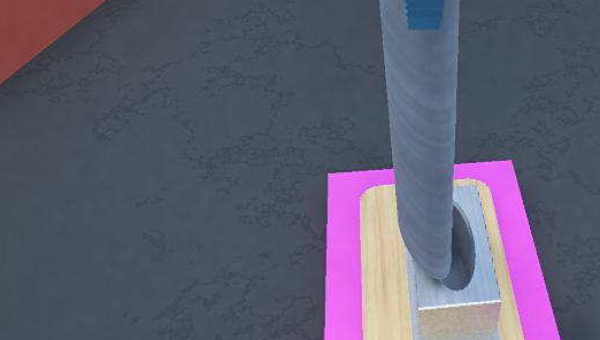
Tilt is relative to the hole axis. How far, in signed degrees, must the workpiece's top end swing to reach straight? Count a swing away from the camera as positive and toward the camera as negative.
-2°
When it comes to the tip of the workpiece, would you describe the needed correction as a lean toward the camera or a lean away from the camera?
Away
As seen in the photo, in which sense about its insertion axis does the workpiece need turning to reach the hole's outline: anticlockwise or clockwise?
clockwise
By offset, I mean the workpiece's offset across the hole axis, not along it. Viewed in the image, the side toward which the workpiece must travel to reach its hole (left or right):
Right
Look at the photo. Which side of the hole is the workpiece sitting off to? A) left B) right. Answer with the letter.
A
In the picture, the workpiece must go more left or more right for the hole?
More right
